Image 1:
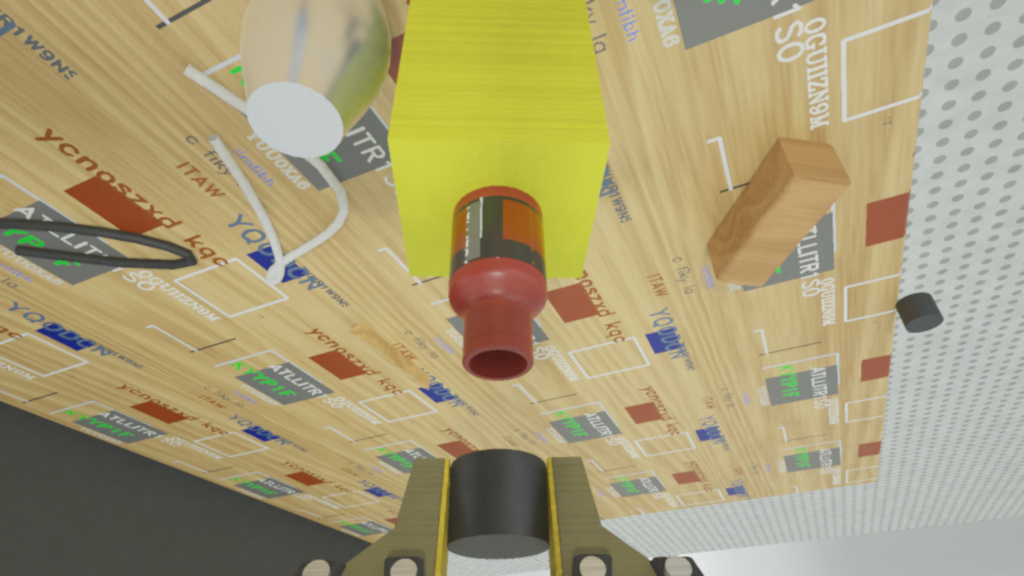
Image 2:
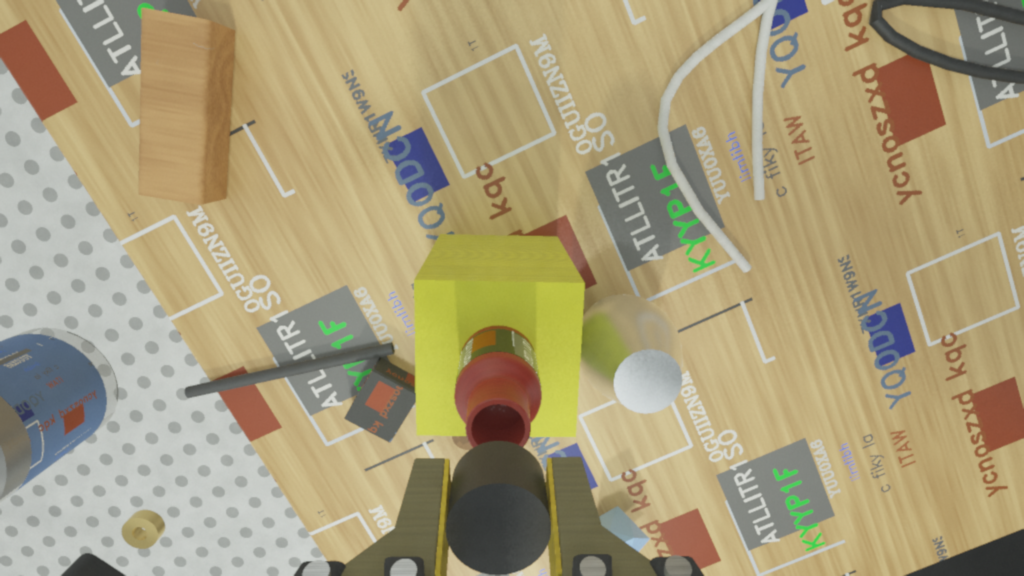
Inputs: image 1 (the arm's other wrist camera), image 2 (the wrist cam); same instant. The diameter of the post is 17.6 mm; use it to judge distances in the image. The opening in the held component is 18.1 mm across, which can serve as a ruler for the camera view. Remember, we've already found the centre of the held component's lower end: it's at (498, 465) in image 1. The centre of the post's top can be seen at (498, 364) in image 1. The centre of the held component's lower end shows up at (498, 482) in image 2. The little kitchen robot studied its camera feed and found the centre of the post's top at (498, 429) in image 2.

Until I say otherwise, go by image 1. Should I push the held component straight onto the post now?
Yes. It's lined up and straight, so guide it straight on.
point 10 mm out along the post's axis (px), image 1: (498, 402)
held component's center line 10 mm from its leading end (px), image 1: (498, 512)
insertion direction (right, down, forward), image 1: [-0.02, -0.80, 0.60]
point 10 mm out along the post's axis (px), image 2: (498, 448)
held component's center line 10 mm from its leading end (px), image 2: (498, 509)
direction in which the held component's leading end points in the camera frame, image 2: [-0.02, -0.24, 0.97]
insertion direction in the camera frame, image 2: [-0.02, -0.25, 0.97]
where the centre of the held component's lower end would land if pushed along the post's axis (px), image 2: (498, 428)
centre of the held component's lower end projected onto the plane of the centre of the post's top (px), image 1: (498, 364)

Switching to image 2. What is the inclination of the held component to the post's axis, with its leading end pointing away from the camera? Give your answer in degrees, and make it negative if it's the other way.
0
